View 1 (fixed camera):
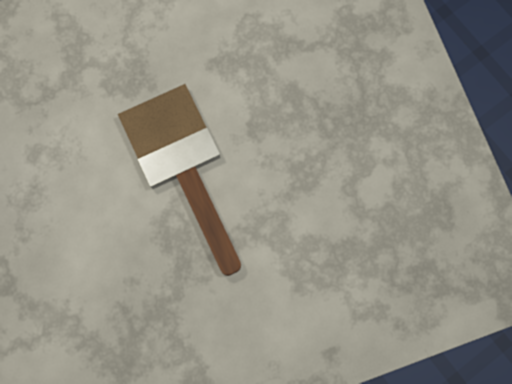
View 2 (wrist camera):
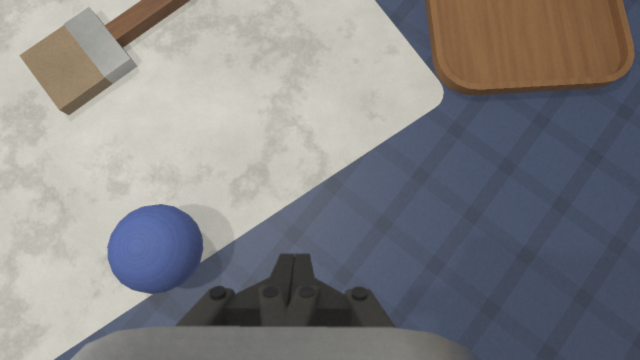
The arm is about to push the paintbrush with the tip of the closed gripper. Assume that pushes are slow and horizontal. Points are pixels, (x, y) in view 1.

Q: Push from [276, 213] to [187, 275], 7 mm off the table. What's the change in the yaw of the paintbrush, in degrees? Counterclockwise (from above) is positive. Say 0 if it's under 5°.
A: -30
